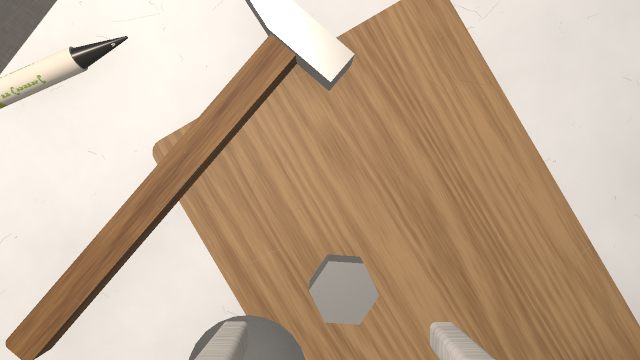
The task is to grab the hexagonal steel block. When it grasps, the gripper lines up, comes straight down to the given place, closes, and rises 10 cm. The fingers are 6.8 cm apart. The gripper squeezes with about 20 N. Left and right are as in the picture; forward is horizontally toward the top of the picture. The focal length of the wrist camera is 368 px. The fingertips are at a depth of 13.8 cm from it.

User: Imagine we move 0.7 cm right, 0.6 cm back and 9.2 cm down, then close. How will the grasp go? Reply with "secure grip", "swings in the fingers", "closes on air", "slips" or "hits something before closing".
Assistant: secure grip

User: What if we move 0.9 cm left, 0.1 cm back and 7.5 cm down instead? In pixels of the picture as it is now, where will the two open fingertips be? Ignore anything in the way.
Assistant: (257, 283) and (374, 284)
